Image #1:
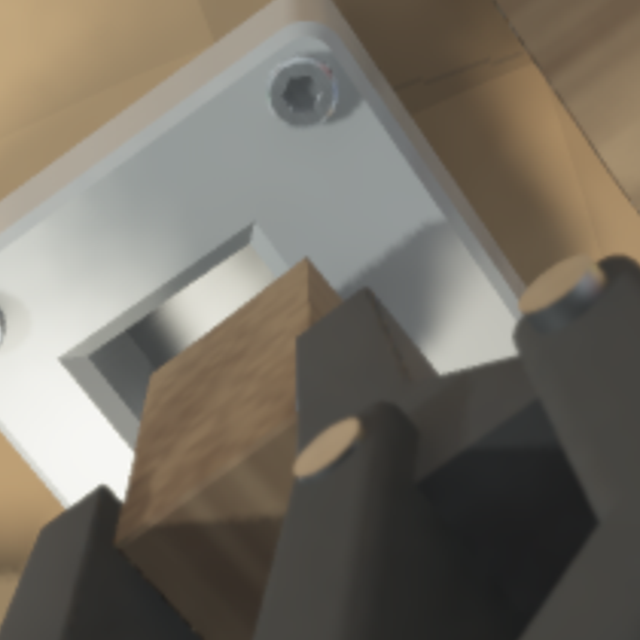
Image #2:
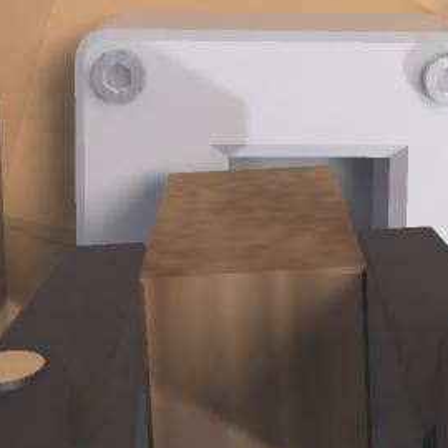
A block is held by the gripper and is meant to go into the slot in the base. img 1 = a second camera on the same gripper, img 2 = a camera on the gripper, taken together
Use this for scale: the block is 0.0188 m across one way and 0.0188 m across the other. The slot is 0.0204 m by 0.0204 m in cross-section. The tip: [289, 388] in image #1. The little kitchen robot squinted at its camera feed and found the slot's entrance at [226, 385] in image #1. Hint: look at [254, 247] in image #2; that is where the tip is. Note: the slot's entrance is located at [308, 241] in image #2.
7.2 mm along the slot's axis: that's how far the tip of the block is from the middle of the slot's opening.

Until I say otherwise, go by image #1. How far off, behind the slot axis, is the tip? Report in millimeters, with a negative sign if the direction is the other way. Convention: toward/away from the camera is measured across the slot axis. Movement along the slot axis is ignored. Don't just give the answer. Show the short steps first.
Image #1: tip at [289, 388], slot at [226, 385]
Image #2: tip at [254, 247], slot at [308, 241]
Let g be the gap along the axis, d the offset away from image #1's camera, and s the offset to the right in image #1
s ≈ 6.2 mm
In image #1 it looks -0.4 mm out along the axis: 0.36 g + 0.93 d - 0.05 s = -0.4
In image #2 it looks -0.5 mm out along the axis: 0.3 g - 0.62 d - 0.72 s = -0.5
Solving: g = 7.2 mm, d = -2.9 mm
Final answer: -2.9

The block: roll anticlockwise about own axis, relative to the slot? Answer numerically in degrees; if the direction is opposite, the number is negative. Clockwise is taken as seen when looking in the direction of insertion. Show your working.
Across its tip, its midline runs from [217, 441] to [364, 333]
Matched to the slot, that would run from [214, 438] to [367, 337]
So it's rolled about 3° anticlockwise
Final answer: +3
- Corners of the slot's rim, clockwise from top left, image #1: [84, 363], [249, 249], [367, 408], [204, 513]
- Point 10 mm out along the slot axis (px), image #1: [222, 424]
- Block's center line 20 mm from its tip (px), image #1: [290, 474]
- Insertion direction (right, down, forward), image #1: [0.03, -0.40, 0.92]
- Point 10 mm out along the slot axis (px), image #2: [312, 267]
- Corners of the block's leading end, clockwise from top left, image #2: [173, 176], [328, 167], [334, 316], [181, 325]
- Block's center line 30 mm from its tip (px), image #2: [257, 350]
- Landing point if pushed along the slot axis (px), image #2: [254, 229]
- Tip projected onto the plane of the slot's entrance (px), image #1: [289, 362]
